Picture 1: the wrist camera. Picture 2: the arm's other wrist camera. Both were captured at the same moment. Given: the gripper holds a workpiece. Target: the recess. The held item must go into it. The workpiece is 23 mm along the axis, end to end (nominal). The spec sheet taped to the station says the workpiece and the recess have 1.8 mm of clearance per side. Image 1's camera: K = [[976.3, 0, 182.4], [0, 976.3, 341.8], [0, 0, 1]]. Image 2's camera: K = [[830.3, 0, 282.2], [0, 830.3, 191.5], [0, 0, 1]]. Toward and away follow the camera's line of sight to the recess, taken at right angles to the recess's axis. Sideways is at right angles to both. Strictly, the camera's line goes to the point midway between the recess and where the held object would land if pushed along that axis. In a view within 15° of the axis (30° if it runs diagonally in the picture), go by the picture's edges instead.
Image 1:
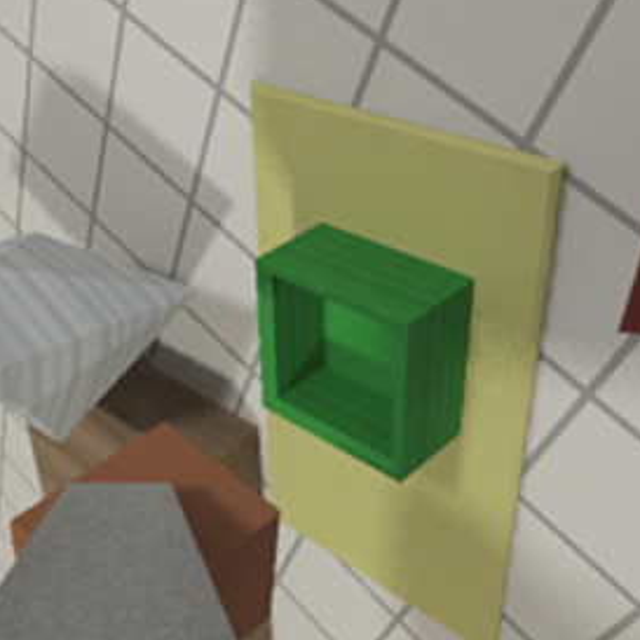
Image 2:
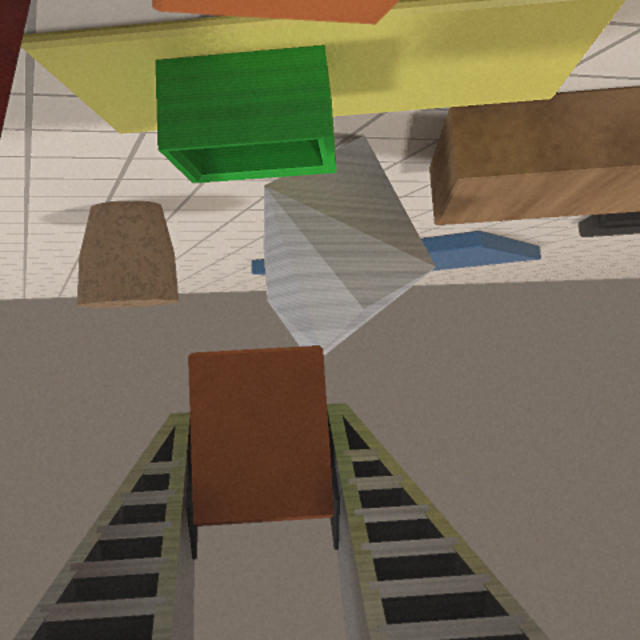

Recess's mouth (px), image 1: [326, 370]
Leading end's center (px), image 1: [220, 517]
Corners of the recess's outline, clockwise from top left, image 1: [266, 278], [392, 333], [387, 464], [272, 401]
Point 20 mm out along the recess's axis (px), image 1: [229, 436]
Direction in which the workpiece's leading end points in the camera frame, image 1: [0.73, -0.43, 0.53]
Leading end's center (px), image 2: [255, 349]
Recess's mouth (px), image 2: [255, 162]
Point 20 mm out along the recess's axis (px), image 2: [261, 278]
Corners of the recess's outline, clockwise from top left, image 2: [175, 152], [317, 141], [323, 171], [202, 180]
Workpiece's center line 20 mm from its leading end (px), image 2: [262, 486]
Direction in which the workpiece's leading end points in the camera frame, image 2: [-0.06, -0.98, 0.19]
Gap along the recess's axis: 31.7 mm
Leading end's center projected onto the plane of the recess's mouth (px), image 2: [245, 148]
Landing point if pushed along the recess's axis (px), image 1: [383, 397]
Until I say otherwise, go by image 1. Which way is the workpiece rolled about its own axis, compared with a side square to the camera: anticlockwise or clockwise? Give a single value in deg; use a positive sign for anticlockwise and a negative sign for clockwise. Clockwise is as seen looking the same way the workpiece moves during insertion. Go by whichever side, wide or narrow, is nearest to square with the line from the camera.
31
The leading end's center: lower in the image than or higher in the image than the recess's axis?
Lower
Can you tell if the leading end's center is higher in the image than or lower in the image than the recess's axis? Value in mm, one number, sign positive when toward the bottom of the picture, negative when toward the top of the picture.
7.8
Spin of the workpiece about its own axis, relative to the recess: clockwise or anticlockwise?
Clockwise
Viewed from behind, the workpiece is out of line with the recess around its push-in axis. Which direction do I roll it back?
Counterclockwise
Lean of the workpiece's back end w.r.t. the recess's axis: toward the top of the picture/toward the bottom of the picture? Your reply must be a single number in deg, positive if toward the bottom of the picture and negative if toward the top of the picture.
0
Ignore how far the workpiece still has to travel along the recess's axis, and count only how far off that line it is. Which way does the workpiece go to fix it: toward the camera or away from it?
Away from the camera, 6.8 mm.
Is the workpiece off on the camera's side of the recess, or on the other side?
the camera's side
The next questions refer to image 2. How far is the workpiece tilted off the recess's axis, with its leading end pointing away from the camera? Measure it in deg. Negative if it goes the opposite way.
0
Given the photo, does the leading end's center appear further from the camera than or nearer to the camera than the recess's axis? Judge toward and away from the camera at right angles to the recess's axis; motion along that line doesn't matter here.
Nearer
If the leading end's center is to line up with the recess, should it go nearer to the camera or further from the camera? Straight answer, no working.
Further
